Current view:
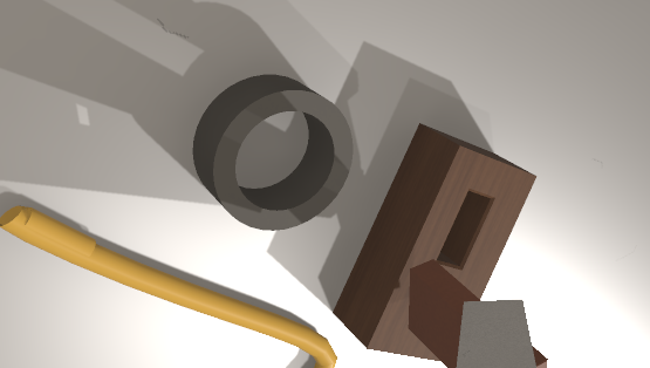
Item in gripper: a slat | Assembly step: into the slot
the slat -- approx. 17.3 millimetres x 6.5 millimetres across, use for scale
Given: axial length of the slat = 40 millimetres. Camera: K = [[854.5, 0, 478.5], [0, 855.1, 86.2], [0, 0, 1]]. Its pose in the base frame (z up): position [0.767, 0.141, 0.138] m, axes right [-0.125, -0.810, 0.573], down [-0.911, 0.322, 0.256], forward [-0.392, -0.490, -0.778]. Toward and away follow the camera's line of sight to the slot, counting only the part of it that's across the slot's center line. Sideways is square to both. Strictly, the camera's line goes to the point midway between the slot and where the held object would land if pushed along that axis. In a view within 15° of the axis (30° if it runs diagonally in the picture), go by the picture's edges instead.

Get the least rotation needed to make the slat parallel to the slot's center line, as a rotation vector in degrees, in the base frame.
[-2, 8, 0]
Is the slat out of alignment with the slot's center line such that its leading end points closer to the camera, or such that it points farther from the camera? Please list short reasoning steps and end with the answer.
If it were straight, the slat would be seen about 43° from end-on
It's seen about 51° from end-on
Its back end leans 51 - 43 = 8° farther from the camera, so its leading end points closer to the camera
Final answer: closer
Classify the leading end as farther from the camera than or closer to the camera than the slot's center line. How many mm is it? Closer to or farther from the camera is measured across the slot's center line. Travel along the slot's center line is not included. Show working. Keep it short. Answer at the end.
Leading end at [420, 293], slot at [465, 229]
Gap along the axis ≈ 7.0 mm
Pushed straight in, it lands at [405, 280]
Its miss has a component of 18.3 px closer to the camera
Scale that way ≈ 3.04 px/mm
Offset = 18.3 / 3.04 = 6.0 mm
Final answer: closer, 6.0 mm
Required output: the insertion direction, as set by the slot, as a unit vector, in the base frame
[0.00, 0.00, -1.00]
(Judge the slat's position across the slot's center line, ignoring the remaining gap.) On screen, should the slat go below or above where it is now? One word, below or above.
above
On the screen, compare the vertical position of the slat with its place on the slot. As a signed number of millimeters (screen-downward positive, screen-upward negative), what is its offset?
+18.5 mm
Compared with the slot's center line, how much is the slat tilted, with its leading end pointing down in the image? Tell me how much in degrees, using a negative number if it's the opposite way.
-3
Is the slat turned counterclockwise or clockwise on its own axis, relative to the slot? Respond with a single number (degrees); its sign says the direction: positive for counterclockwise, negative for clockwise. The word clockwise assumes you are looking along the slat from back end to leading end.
32
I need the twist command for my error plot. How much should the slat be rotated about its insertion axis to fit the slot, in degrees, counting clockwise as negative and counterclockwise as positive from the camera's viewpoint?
-32°
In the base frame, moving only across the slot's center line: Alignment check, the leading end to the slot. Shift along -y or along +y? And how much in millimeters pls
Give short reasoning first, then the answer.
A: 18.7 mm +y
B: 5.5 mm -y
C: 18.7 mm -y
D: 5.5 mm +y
Move down in the image ≈ -18.5 mm, along [-0.56, 0.83, 0.00]
Move farther from the camera ≈ 6.0 mm, along [-0.83, -0.56, 0.00]
y: -18.5 × 0.83 + 6.0 × -0.56 = -18.7 mm
Final answer: C
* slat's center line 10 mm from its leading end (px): [445, 317]
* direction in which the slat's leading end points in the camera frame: [-0.62, -0.37, 0.69]
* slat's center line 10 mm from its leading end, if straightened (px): [443, 313]
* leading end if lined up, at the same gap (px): [481, 241]
